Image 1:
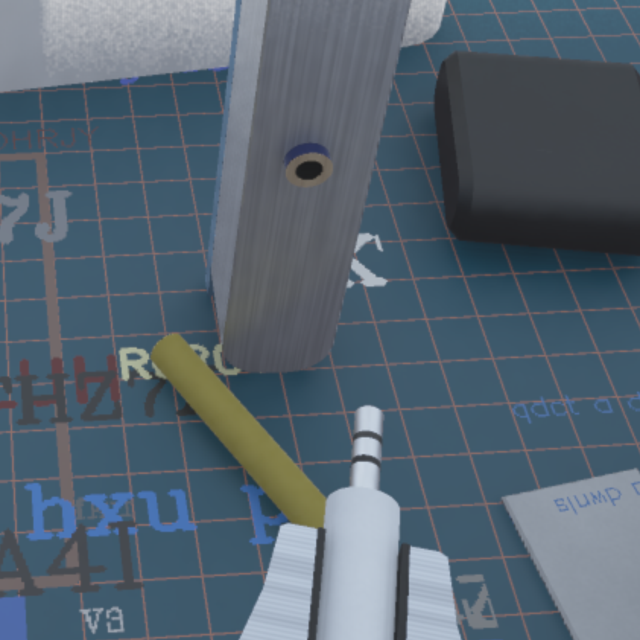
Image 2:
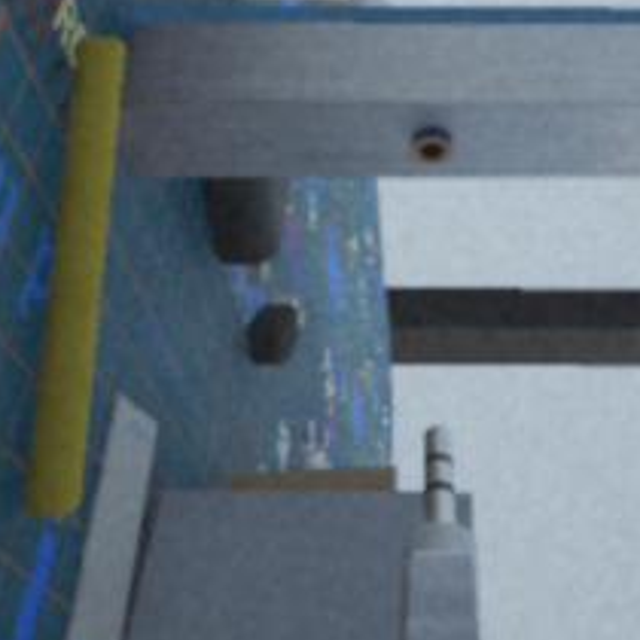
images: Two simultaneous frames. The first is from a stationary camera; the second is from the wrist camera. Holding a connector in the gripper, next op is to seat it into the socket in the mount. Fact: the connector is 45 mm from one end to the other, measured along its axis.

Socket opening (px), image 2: x=432, y=151

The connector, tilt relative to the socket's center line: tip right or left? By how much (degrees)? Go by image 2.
Left, 0.4°
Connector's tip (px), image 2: x=438, y=430

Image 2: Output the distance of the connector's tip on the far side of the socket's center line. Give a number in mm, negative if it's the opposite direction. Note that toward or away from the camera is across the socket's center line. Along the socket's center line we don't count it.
+0.6

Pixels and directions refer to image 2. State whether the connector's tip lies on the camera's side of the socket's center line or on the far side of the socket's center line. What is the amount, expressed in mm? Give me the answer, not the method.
Far side, 0.6 mm
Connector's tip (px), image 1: x=369, y=411
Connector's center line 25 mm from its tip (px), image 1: x=356, y=591
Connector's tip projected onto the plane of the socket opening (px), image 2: x=437, y=153
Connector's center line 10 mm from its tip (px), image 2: x=439, y=509
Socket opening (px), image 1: x=309, y=170
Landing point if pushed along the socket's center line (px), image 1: x=313, y=166

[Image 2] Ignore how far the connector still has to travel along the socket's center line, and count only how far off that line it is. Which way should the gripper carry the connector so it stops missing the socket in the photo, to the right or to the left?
It should carry it to the left.
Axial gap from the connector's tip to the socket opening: 43.3 mm
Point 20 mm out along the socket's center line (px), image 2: x=431, y=261
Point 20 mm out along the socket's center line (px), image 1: x=332, y=273

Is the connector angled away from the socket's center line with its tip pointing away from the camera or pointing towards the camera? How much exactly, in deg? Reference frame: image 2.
Away, 14.1°
